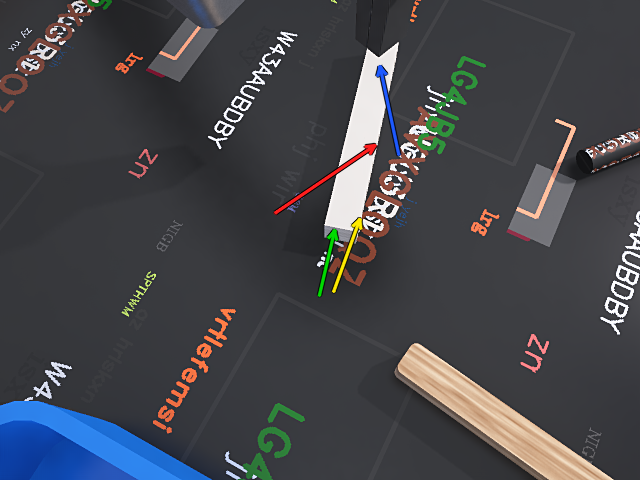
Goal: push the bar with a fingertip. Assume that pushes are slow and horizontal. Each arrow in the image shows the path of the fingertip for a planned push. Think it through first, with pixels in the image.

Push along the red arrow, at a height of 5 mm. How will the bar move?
Center of mass: (363, 134)
Path: (275, 212) to (374, 145)
Looking along the push, its line passes 9 mm right of the center of mass.
Pushing on the right turns it counterclockwise.
Answer: It slides, and turns counterclockwise by about 25° (seen from above).
